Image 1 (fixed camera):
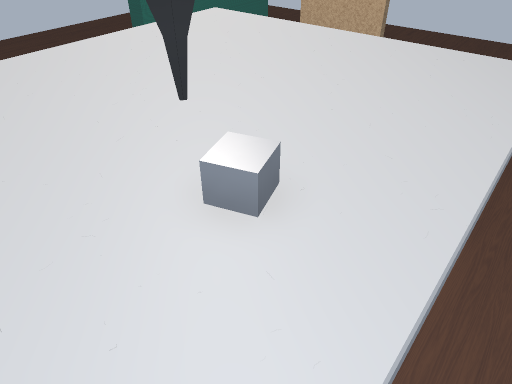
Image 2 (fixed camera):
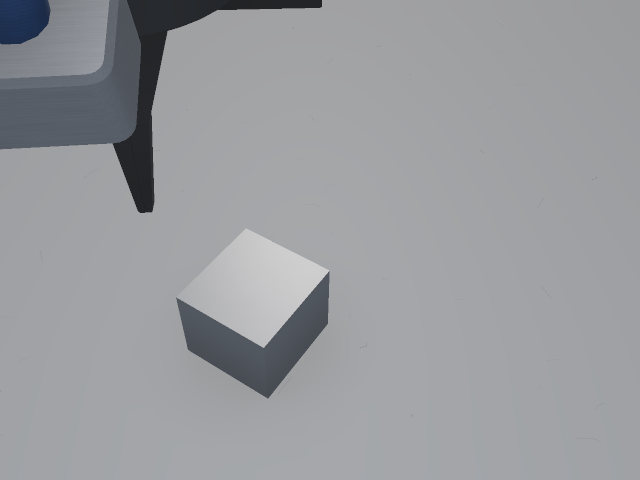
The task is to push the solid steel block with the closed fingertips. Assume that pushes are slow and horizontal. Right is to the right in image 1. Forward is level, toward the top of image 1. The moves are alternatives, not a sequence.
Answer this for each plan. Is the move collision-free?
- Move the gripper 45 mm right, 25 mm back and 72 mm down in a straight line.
No
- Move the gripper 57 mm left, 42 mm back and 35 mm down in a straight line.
Yes
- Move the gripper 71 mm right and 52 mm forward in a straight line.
Yes
